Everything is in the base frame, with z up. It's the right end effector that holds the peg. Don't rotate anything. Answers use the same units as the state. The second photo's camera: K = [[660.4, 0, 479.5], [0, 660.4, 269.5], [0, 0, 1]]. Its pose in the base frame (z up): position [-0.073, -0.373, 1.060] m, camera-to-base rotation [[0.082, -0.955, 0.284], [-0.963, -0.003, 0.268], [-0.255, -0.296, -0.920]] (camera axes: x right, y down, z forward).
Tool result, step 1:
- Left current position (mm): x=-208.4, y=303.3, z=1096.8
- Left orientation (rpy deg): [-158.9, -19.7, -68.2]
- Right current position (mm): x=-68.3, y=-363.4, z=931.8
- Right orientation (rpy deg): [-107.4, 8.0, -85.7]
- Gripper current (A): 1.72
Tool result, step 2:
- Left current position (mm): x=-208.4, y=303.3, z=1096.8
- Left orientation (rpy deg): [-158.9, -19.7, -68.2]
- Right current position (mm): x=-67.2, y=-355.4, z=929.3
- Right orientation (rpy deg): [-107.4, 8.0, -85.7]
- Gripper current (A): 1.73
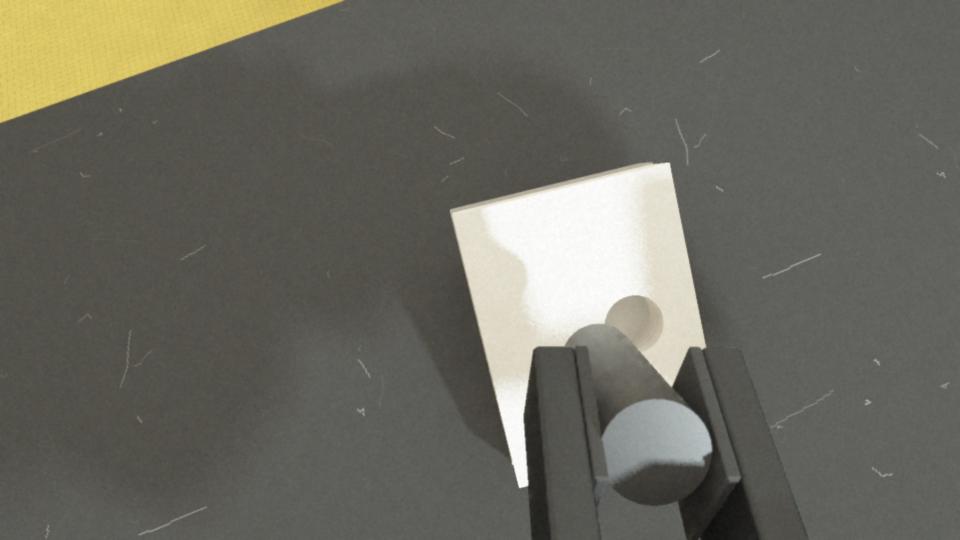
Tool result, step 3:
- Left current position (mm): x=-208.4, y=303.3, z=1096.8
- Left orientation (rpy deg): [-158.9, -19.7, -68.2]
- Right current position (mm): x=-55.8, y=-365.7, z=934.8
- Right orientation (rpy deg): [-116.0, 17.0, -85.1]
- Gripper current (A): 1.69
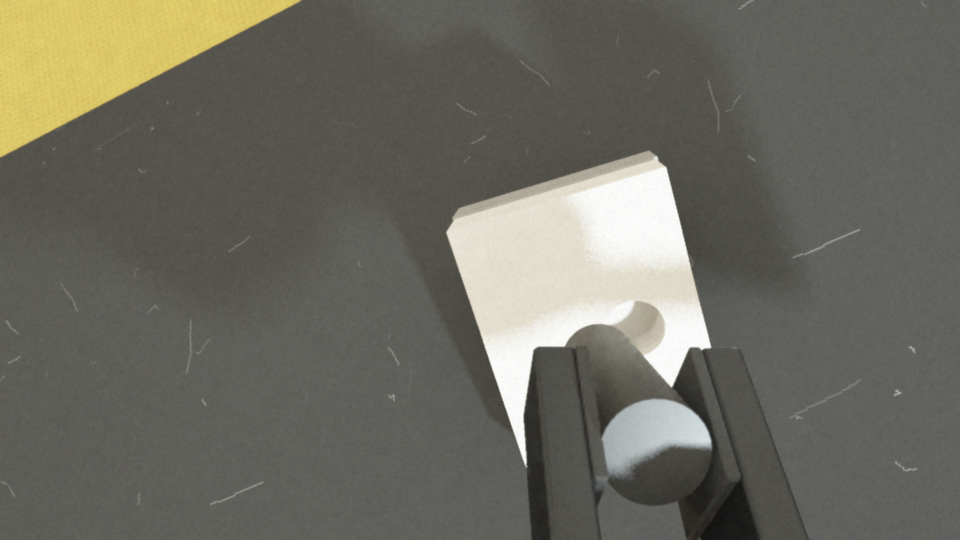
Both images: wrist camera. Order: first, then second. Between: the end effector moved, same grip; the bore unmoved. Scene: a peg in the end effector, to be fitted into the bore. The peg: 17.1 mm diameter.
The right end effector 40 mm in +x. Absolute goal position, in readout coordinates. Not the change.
x=-15.8, y=-365.7, z=934.8
